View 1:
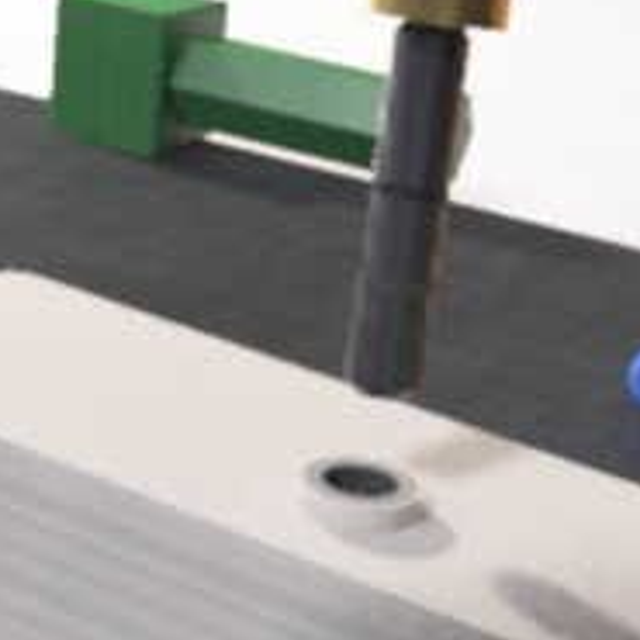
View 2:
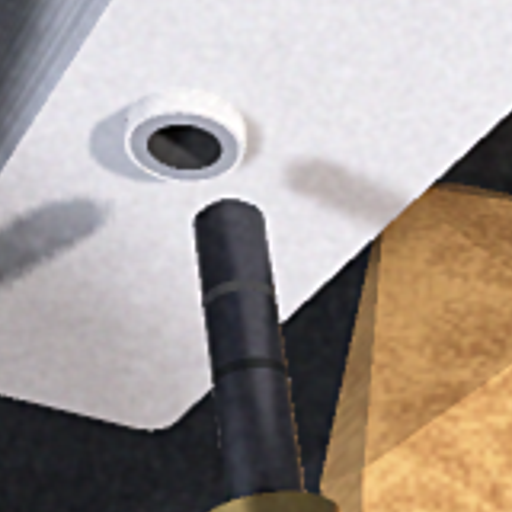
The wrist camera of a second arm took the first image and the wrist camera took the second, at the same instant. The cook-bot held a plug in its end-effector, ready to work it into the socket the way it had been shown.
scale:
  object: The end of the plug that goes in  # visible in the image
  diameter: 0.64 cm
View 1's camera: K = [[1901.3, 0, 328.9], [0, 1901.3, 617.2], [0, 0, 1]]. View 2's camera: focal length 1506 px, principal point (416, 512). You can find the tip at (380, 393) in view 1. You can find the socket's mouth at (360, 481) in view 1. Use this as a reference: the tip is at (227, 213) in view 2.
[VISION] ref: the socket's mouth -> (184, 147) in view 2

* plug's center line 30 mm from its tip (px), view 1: (434, 21)
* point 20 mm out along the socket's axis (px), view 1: (395, 249)
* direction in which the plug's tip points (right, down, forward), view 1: [-0.13, 0.93, 0.33]
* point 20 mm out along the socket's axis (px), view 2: (174, 342)
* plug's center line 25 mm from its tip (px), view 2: (262, 467)
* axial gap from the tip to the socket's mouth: 6 mm
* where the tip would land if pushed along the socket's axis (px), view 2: (229, 153)
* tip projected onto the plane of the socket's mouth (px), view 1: (370, 463)

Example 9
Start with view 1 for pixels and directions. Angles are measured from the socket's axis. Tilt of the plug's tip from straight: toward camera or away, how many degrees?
Toward, 8°
